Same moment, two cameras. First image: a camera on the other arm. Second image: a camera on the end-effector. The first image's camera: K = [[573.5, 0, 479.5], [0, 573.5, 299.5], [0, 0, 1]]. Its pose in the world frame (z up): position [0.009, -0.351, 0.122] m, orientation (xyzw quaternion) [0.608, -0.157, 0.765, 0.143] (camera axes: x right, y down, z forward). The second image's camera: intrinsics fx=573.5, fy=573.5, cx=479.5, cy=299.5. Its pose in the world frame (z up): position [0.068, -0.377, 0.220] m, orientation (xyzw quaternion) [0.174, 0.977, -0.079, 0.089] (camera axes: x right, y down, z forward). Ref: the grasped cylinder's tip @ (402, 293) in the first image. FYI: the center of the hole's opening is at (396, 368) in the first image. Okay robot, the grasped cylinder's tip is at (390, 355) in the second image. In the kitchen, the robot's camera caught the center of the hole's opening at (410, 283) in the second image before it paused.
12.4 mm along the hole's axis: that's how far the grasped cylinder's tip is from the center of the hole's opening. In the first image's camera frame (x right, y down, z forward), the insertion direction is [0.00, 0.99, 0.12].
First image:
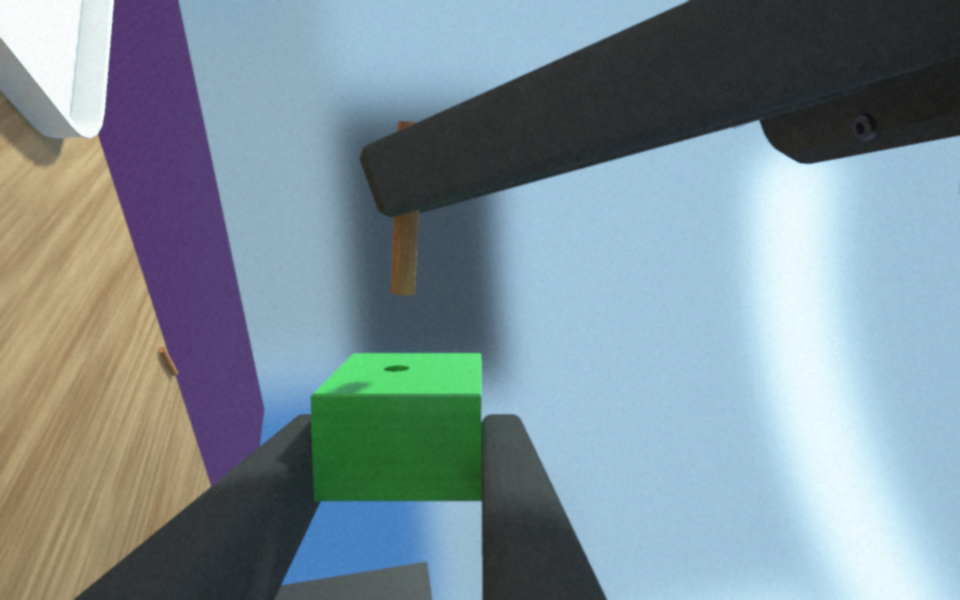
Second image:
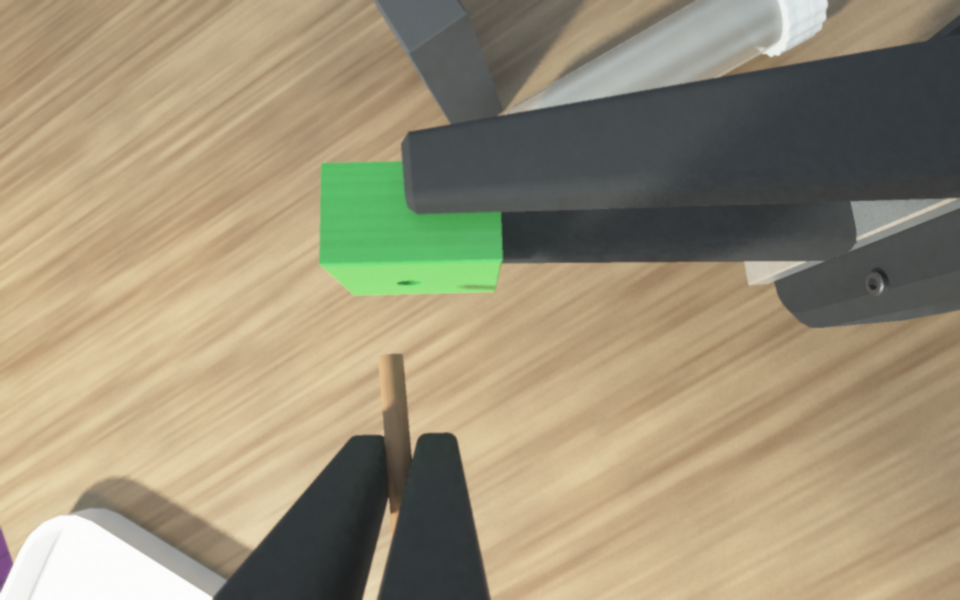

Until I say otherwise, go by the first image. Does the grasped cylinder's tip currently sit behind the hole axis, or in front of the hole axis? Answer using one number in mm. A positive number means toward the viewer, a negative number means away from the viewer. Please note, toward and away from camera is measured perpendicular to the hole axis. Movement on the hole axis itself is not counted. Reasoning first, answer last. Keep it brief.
The first image: tip at (402, 293), hole at (396, 368)
The second image: tip at (390, 355), hole at (410, 283)
Let g be the gap along the axis, d the offset away from the first image's camera, and s the offset to the right in the first image
s ≈ 1.3 mm
In the first image it looks 12.7 mm out along the axis: 0.97 g + 0.24 d = 12.7
In the second image it looks -3.3 mm across the axis (right is positive): -0.97 d - 0.24 s = -3.3
Solving: g = 12.3 mm, d = 3.1 mm
Answer: -3.1
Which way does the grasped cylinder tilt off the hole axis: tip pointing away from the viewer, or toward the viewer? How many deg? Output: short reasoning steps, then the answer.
If it were straight, the grasped cylinder would be seen about 84° from end-on
It's seen about 78° from end-on
Its rear end leans 84 - 78 = 6° toward the viewer, so its tip points away from the viewer
Answer: away, 6 degrees
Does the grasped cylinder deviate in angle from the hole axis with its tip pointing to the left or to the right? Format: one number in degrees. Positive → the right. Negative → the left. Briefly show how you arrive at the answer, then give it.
Tip at (402, 293)
20 mm back along its center line: (408, 173)
If it were straight, that would be at (400, 173)
The difference has a component of 7.3 px to the right
At about 6.11 px/mm, that's 7.3 / 6.11 = 1.2 mm
Its rear end leans asin(1.2 / 20) = 3° that way, so its tip points to the left
Answer: -3
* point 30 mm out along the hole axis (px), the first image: (392, 186)
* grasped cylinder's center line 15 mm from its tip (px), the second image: (398, 448)
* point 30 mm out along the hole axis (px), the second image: (411, 464)
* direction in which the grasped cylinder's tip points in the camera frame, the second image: [-0.12, -0.96, 0.24]
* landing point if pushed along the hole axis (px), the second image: (390, 282)
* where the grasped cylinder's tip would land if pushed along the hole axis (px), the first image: (403, 363)
